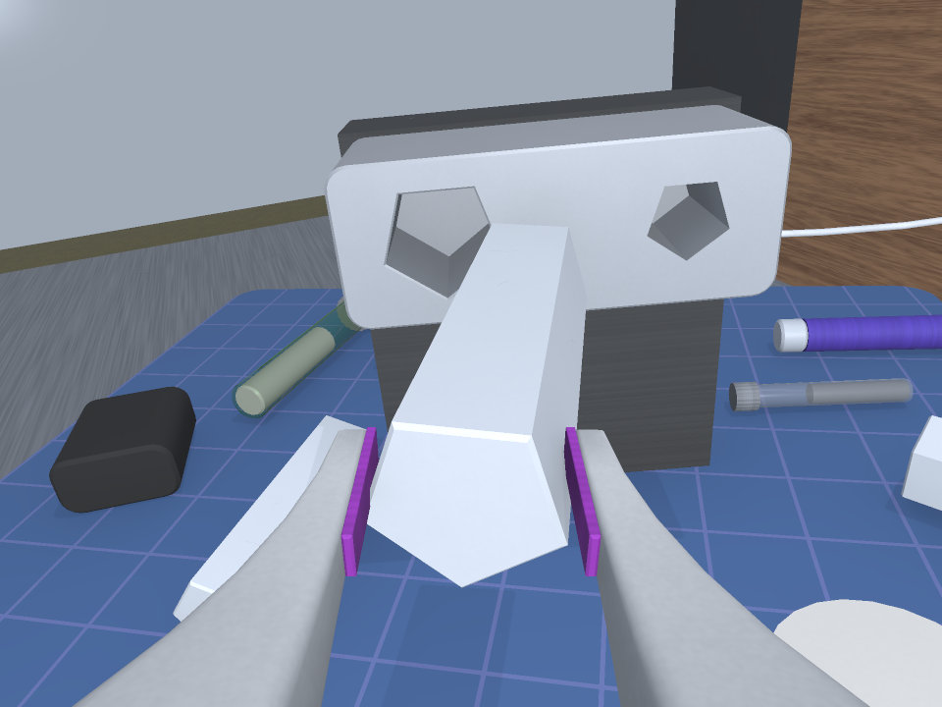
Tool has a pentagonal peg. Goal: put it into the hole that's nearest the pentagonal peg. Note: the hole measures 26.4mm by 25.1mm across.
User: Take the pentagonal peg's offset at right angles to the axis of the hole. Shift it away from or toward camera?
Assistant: Toward
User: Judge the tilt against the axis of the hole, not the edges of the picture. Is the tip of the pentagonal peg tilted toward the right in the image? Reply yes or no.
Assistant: yes
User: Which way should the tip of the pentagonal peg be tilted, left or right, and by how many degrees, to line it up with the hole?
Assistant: Left, 11.3 degrees
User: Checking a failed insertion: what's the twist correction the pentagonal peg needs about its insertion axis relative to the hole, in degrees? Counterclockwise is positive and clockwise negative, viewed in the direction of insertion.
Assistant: 5.0°
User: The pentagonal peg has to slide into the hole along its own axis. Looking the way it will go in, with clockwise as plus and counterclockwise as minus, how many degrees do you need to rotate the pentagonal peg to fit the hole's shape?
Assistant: -5.0°
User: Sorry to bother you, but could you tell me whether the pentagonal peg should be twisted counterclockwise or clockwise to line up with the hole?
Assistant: Counterclockwise
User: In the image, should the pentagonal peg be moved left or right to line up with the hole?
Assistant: Left
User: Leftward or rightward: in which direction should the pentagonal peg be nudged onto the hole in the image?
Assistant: Leftward
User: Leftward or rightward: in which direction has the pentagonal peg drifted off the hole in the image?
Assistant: Rightward
